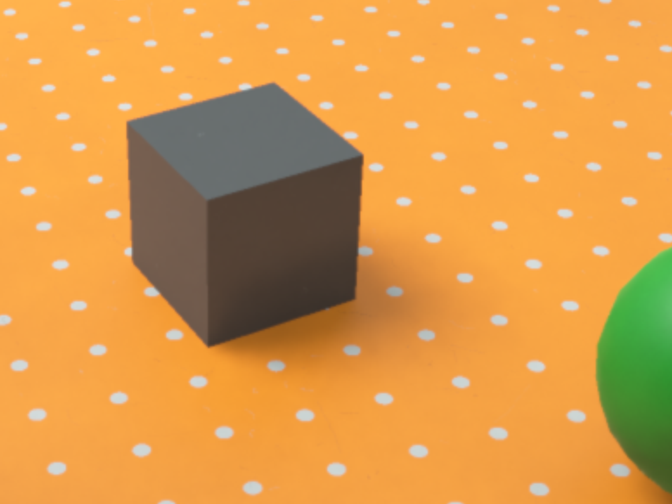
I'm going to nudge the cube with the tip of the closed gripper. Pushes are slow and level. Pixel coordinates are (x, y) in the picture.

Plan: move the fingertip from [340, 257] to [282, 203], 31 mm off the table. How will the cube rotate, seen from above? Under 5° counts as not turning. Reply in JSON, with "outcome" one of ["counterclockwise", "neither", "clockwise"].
{"outcome": "counterclockwise"}
